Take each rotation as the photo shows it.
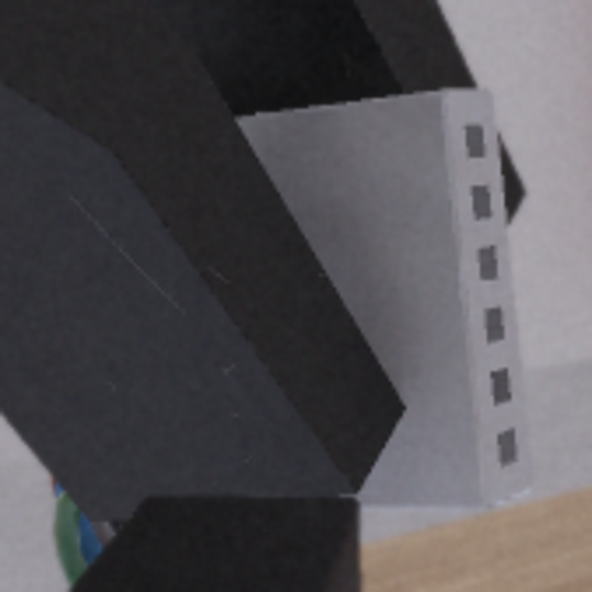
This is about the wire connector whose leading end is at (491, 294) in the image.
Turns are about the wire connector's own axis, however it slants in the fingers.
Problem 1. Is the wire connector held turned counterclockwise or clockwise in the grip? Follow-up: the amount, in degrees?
Clockwise, 32°
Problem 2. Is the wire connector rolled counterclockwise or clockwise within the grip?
Clockwise
